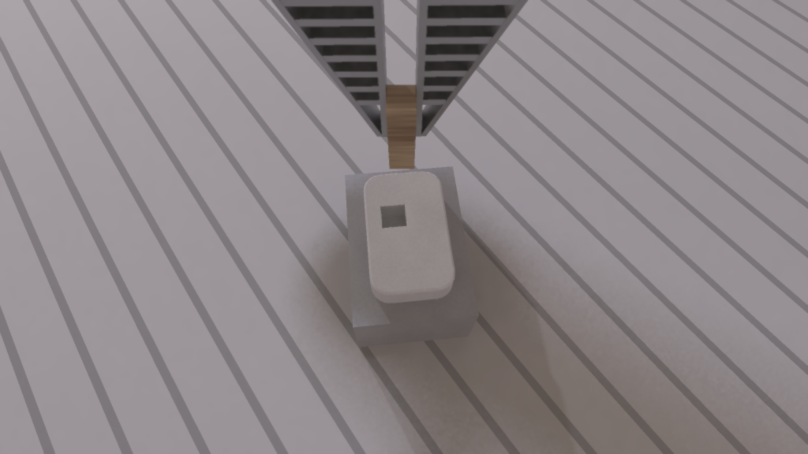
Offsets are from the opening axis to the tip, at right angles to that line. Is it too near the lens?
No

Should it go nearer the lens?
Yes

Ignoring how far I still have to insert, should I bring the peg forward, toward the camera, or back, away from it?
I should bring it forward.

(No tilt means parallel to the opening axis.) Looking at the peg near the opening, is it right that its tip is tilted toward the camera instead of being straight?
No

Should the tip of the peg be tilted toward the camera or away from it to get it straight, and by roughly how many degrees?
Toward the camera, 5°

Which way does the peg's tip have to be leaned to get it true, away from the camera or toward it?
Toward

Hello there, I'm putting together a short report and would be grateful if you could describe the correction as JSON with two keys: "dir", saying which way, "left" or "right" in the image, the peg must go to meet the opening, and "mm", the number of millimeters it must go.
{"dir": "left", "mm": 2.9}

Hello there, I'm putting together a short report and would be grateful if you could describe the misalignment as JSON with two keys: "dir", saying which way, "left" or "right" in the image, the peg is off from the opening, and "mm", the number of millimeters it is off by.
{"dir": "right", "mm": 2.9}

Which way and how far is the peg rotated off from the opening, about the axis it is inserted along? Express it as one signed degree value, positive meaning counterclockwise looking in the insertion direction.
-5°

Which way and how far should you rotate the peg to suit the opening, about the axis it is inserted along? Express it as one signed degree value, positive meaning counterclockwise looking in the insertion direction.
+5°
